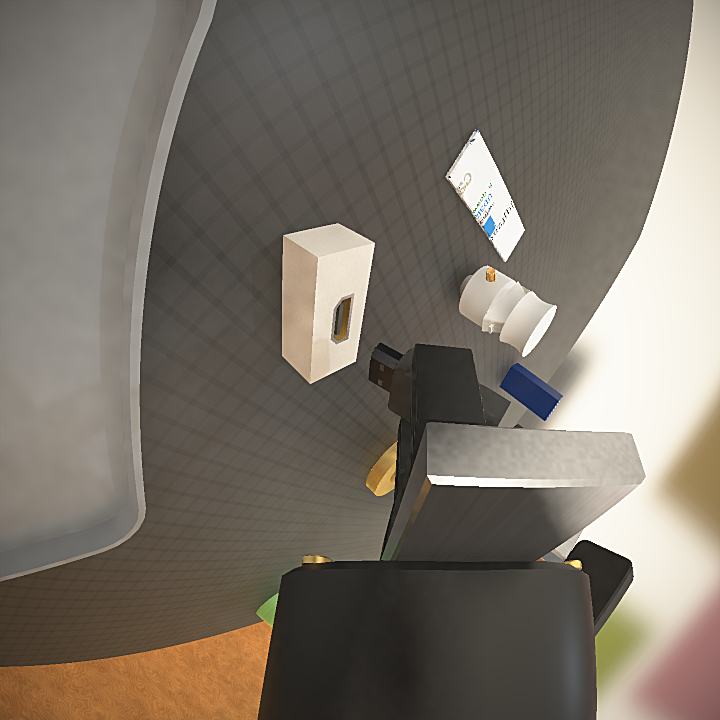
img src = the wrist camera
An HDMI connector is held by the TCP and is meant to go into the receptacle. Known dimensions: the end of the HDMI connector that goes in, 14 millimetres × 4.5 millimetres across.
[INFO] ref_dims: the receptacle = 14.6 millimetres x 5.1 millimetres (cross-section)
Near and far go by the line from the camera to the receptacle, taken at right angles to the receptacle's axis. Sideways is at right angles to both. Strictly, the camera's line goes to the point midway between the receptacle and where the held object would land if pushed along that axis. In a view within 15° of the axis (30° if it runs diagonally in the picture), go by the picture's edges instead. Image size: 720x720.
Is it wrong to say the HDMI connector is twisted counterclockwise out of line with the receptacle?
No

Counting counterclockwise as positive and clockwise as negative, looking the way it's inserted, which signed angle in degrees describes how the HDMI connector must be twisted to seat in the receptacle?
-7°

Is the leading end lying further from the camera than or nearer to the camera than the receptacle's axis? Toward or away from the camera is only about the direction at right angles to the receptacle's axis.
Further

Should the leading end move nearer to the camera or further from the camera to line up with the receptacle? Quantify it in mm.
Nearer, 7.2 mm

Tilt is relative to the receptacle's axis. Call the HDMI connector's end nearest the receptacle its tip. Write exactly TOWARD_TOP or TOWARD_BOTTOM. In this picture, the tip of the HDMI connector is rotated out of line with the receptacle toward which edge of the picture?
TOWARD_BOTTOM

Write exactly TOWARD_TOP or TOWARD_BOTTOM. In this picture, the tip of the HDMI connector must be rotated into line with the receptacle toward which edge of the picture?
TOWARD_TOP

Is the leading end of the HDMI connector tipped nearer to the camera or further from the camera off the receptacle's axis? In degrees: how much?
Nearer, 7°

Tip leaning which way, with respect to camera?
Toward the camera.

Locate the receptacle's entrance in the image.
(341, 320)

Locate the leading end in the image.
(373, 363)

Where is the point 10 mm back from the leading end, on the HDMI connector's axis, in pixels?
(402, 380)

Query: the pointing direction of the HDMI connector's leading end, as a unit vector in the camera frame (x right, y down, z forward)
[-0.79, -0.46, 0.40]

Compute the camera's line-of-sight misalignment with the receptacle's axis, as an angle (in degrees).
54°

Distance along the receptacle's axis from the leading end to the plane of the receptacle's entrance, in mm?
12.9 mm

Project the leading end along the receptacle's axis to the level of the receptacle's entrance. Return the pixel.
(344, 339)

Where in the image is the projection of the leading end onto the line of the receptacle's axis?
(372, 344)
